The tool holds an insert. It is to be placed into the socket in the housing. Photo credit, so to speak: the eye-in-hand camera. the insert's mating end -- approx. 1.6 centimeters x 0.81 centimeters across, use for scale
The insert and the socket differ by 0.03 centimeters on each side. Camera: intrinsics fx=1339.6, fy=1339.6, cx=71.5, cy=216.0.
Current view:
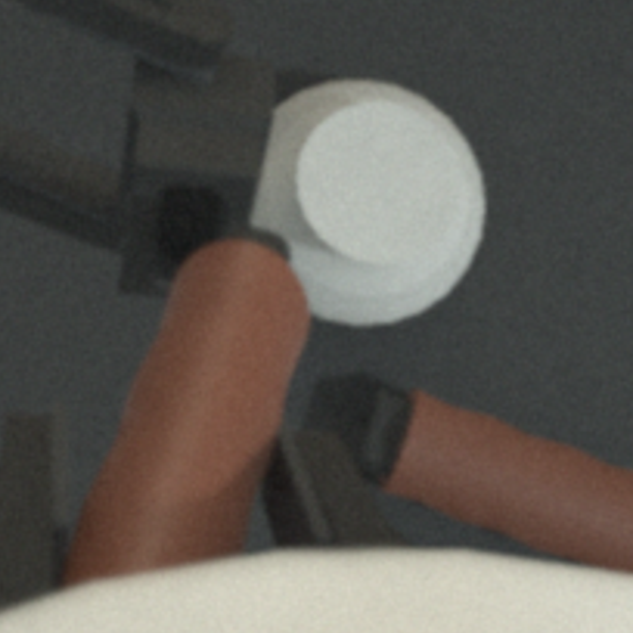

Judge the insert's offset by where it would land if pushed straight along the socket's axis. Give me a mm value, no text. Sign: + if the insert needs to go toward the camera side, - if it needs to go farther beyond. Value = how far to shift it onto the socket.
-3.6
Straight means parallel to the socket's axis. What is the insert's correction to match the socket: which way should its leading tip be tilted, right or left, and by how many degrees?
Left, 12.4 degrees
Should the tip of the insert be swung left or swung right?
It should be swung left.
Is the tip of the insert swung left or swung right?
It's swung right.
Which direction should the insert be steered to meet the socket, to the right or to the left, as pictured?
It should be steered to the left.
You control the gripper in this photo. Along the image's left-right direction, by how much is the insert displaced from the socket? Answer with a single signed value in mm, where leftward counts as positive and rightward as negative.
-8.0 mm
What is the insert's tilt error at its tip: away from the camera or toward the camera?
The tip is off by 2.2° away from the camera.
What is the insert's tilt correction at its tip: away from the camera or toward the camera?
The tip needs 2.2° toward the camera.
